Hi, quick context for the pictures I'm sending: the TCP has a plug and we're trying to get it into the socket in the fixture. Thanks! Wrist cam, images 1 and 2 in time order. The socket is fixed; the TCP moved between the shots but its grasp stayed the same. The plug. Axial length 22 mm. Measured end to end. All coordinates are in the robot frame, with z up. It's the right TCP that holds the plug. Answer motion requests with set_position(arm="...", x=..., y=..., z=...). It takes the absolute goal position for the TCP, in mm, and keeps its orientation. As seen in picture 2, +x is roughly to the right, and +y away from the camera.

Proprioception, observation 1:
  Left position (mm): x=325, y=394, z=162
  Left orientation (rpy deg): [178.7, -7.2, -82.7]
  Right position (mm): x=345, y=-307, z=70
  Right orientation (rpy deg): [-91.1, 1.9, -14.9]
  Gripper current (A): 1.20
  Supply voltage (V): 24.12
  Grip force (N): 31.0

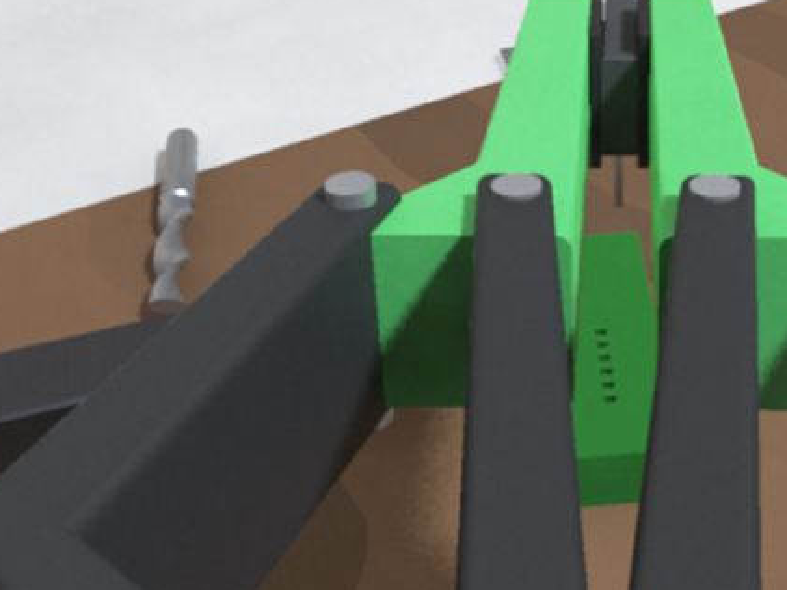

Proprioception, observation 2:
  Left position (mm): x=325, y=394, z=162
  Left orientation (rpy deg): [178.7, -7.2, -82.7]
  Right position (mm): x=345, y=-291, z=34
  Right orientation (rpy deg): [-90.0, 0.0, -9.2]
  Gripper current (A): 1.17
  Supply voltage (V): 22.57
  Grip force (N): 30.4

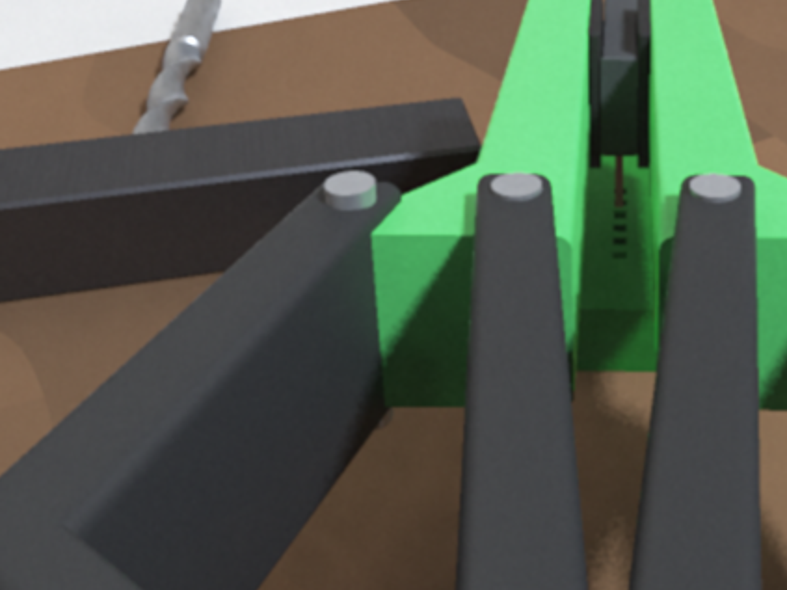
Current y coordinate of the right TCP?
-291
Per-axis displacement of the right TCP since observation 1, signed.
x=0, y=16, z=-36
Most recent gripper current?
1.17 A
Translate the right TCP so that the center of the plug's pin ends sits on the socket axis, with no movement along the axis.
set_position(arm="right", x=345, y=-291, z=34)
